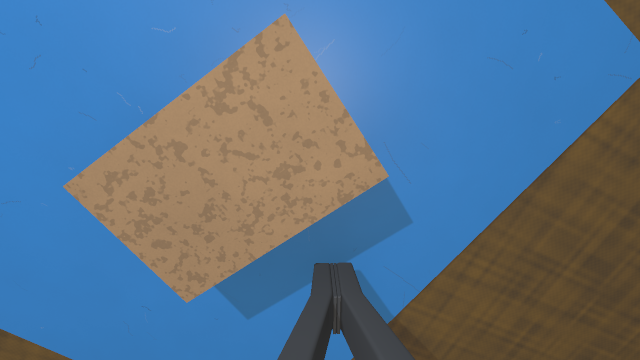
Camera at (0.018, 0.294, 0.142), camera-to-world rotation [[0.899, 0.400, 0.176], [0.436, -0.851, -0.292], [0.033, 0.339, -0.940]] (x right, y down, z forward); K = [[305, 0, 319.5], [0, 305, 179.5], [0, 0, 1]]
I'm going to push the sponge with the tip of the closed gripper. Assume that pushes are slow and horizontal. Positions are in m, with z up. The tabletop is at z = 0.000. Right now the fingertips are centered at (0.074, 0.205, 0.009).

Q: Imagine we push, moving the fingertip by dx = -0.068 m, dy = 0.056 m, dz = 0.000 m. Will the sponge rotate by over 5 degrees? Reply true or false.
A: true

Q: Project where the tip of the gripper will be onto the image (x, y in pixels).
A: (251, 128)
